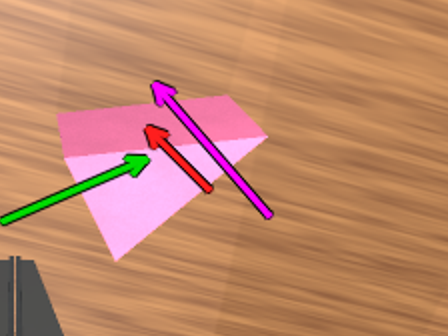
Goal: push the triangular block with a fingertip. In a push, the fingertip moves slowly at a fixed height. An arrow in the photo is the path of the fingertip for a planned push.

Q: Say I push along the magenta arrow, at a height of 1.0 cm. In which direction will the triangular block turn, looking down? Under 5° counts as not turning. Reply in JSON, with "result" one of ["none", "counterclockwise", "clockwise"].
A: {"result": "counterclockwise"}
